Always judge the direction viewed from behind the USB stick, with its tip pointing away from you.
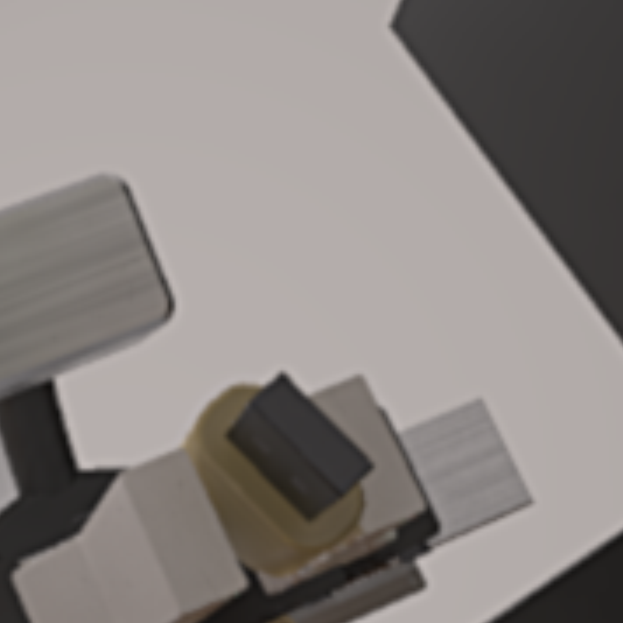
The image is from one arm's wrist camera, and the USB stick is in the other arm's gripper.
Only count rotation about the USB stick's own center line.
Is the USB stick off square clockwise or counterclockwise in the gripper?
clockwise

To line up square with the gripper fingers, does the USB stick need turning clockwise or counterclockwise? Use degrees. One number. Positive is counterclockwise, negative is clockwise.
20

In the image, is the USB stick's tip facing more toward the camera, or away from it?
toward
